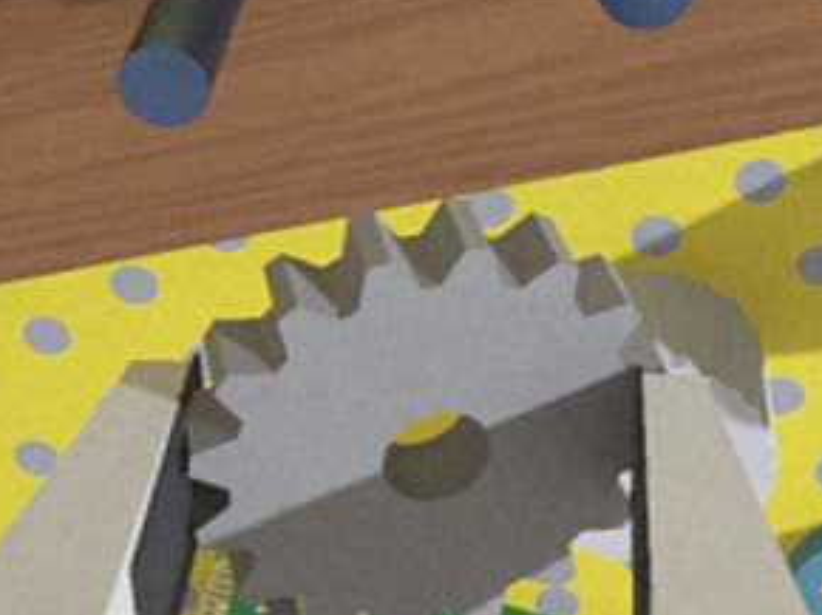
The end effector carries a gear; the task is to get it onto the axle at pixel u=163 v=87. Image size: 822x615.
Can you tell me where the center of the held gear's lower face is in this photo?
[416, 400]
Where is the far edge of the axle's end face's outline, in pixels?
[155, 125]
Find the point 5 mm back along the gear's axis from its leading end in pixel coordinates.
[429, 437]
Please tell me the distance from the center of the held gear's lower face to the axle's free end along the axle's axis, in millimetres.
25.2 mm
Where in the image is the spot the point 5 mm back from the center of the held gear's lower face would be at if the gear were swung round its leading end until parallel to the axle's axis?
[411, 438]
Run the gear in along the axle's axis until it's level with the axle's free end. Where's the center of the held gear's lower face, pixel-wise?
[437, 236]
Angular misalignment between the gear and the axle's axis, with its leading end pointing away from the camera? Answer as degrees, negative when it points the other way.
5
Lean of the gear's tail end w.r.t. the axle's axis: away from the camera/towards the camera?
Towards
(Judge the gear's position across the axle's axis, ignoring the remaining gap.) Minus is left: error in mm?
29.4 mm
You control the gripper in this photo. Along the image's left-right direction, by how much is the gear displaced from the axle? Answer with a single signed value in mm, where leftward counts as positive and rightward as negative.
-29.4 mm
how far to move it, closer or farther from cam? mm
closer, 9.2 mm
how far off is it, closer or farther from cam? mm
farther, 9.2 mm
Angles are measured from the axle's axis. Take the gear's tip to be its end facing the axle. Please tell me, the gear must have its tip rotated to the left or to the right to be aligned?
To the right.
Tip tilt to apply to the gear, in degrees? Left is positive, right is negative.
-17°
